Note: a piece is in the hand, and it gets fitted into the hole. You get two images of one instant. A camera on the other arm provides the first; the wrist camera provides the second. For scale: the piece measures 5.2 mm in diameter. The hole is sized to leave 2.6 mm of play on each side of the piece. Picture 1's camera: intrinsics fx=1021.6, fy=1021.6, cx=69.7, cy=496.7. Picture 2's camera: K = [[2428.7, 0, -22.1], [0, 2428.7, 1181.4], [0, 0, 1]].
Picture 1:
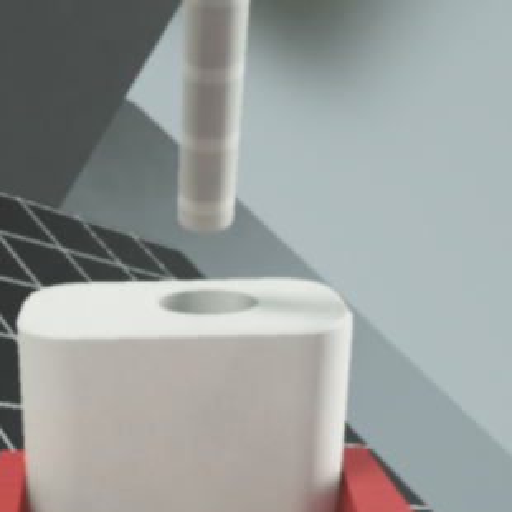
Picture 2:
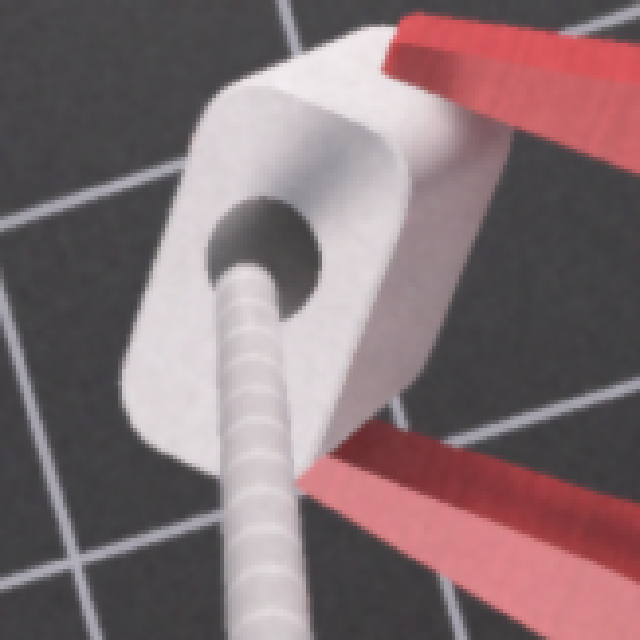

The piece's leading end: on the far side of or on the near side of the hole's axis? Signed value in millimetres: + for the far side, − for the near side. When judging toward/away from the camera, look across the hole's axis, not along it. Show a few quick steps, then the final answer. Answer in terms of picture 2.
Picture 2: tip at (244, 296), hole at (263, 261)
Picture 1: tip at (205, 217), hole at (207, 301)
Let g be the gap along the axis, d the offset away from picture 2's camera, and s the offset downward in picture 2
s ≈ 1.6 mm
In picture 2 it looks 2.6 mm out along the axis: 0.37 g + 0.93 d - 0.01 s = 2.6
In picture 1 it looks 8.1 mm out along the axis: 0.97 g + 0.15 d - 0.21 s = 8.1
Solving: g = 8.8 mm, d = -0.7 mm
=> -0.7
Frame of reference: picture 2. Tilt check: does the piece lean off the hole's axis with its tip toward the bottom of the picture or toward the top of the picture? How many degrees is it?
16 degrees up
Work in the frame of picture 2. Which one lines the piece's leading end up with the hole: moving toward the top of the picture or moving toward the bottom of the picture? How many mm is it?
1.6 mm up
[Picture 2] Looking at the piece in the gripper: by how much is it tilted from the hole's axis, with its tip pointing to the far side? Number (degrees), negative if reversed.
15
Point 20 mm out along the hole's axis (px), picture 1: (211, 92)
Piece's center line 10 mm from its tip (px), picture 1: (210, 119)
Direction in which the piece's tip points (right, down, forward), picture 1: [0.05, 0.68, 0.73]
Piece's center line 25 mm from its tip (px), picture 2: (252, 406)
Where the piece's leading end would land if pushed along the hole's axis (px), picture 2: (279, 275)
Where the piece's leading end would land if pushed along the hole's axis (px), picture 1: (203, 306)
